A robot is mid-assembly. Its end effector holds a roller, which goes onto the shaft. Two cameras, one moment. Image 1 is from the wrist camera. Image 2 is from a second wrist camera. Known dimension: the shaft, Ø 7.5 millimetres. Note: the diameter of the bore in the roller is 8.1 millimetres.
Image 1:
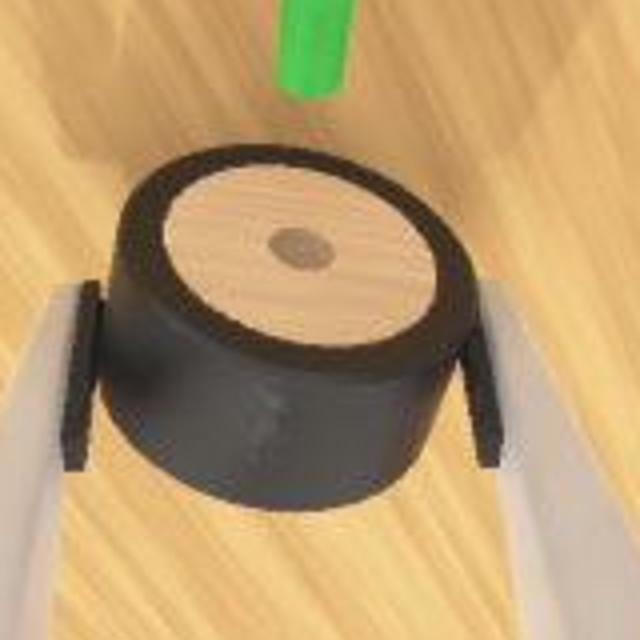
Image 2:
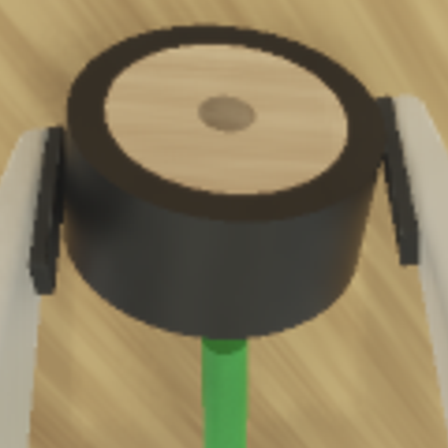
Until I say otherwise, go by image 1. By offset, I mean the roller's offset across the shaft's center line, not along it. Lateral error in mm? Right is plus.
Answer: 1.9 mm
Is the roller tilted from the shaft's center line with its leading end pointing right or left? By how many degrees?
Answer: 6° right
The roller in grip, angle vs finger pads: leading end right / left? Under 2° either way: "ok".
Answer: Right
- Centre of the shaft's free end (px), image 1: [308, 78]
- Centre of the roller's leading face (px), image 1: [301, 248]
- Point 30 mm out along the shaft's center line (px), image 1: [280, 290]
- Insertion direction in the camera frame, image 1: [0.08, -0.76, -0.64]
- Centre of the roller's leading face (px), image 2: [211, 231]
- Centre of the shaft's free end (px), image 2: [224, 336]
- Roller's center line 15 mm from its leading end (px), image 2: [221, 153]
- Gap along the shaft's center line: 23.1 mm
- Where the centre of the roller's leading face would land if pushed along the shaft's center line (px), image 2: [212, 338]
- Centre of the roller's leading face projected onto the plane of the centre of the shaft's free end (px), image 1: [325, 81]
